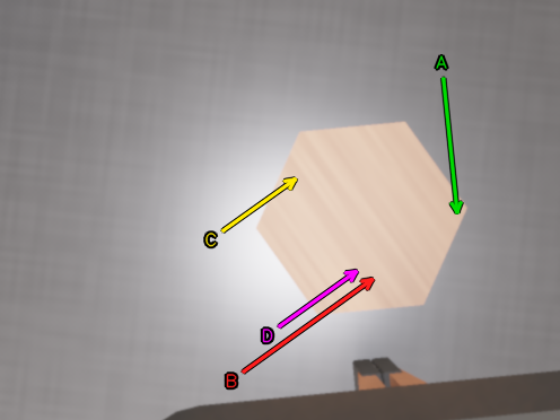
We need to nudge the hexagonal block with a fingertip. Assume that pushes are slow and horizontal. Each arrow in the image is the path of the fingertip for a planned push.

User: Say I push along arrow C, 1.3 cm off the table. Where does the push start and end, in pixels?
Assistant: From [223, 230] to [294, 179]

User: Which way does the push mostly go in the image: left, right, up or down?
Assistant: right

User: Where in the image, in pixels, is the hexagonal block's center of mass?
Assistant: [358, 218]

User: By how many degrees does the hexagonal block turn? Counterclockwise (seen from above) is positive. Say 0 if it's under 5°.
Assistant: -20
